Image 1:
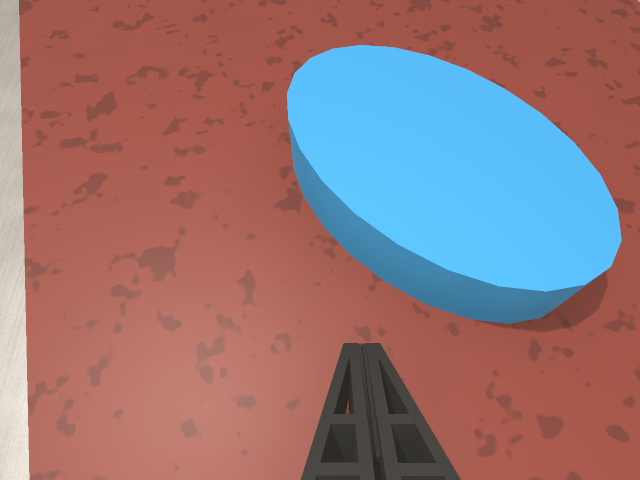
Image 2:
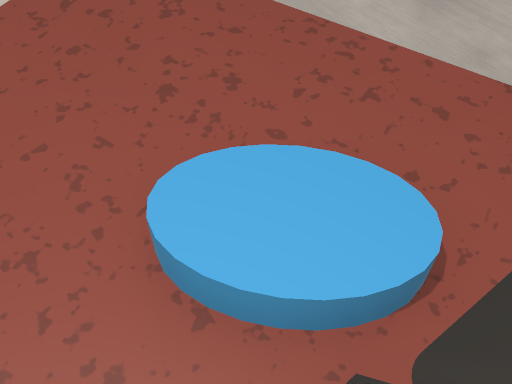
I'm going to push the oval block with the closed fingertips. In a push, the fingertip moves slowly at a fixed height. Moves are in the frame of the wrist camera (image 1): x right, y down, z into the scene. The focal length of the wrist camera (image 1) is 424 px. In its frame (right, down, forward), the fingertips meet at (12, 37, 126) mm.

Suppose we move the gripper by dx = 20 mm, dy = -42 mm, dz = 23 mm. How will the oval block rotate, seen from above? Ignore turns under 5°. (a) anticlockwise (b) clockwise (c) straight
c

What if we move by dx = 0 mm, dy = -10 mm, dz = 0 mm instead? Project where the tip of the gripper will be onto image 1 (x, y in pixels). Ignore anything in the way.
(361, 328)

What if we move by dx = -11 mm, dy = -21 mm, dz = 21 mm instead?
(324, 284)
